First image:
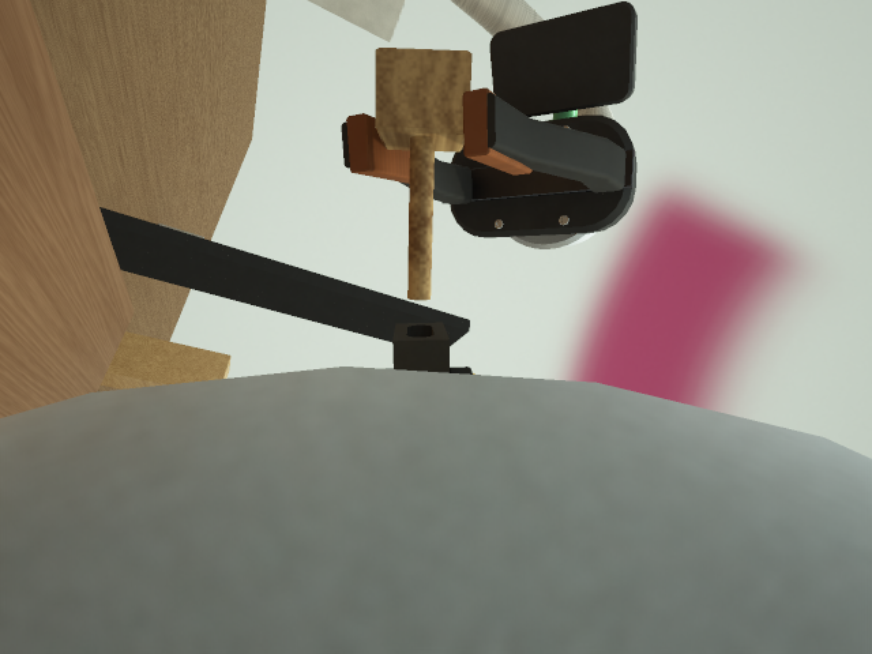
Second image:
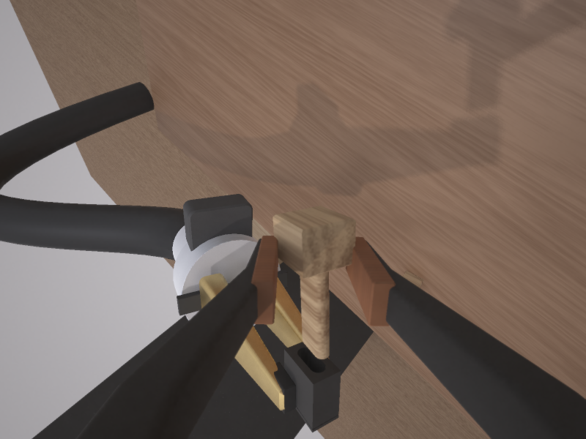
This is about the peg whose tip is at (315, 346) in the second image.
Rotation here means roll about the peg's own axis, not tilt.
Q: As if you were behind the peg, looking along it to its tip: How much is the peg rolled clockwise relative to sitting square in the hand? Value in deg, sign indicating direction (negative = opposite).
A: -27.9
